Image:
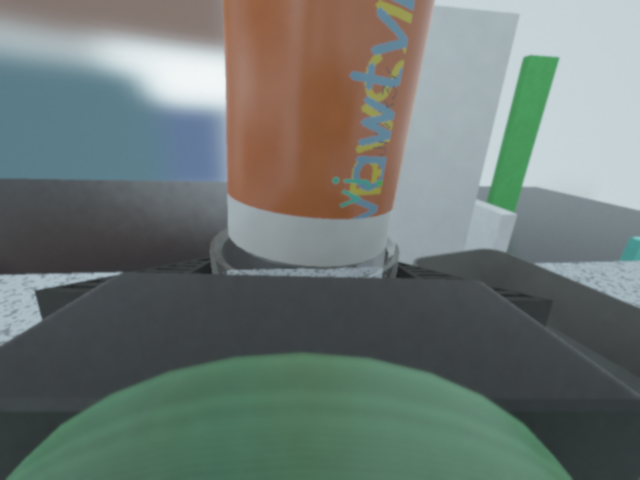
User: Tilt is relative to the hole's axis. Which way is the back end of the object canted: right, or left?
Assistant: It's canted right.
